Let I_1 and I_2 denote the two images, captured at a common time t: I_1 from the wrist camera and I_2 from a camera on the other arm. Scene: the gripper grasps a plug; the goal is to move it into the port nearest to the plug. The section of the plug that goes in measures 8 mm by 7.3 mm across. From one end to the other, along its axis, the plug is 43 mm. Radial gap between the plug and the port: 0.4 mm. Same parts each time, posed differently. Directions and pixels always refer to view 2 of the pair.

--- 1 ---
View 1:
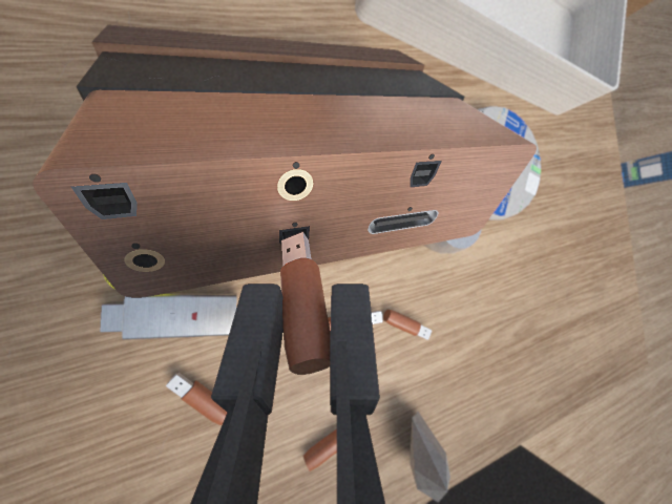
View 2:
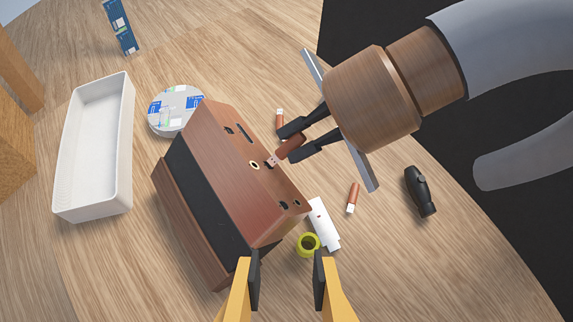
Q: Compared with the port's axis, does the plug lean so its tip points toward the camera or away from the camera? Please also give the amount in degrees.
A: away, 4.1°
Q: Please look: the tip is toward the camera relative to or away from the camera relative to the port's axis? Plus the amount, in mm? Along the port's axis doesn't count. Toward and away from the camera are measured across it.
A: toward, 1.5 mm

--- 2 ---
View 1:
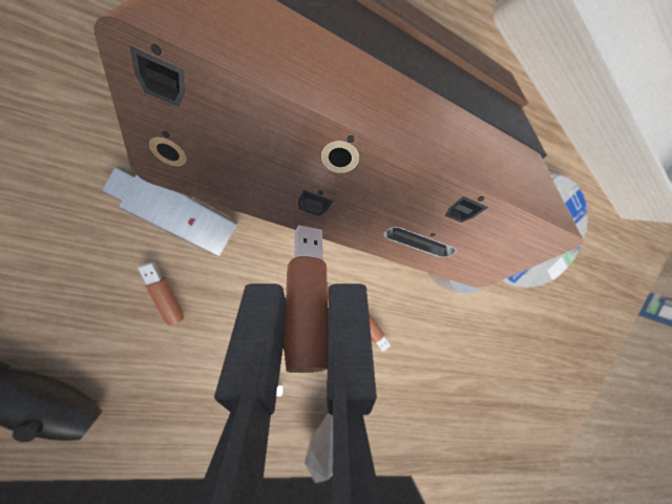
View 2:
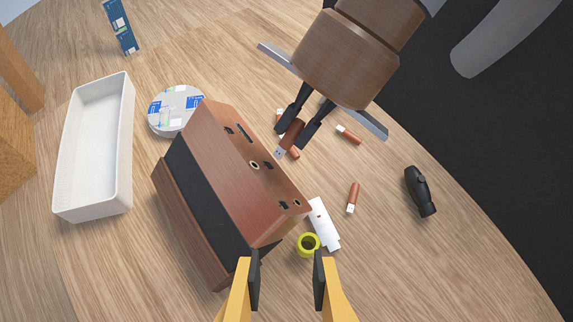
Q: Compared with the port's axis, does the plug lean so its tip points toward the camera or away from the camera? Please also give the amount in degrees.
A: toward, 2.3°
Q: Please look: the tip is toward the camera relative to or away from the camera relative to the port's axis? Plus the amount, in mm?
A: away, 2.0 mm

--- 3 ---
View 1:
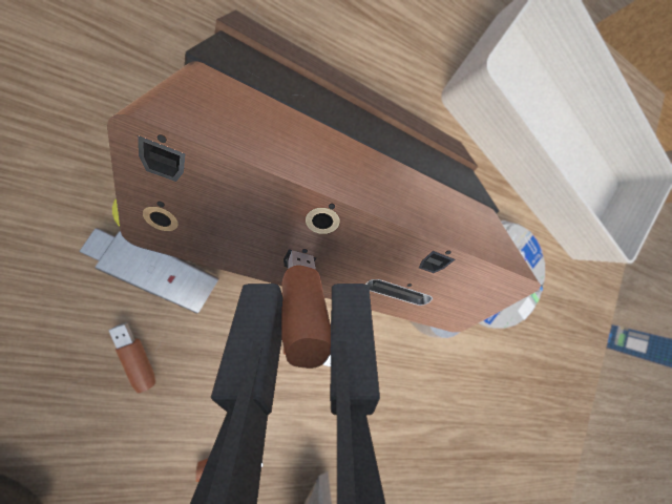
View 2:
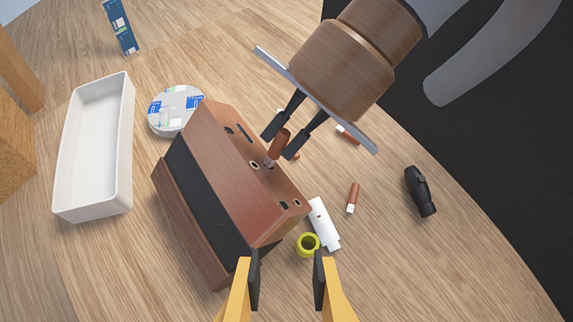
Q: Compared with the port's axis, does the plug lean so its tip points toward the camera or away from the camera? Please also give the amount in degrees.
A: away, 19.1°
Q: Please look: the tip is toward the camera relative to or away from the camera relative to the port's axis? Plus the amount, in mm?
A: toward, 2.0 mm
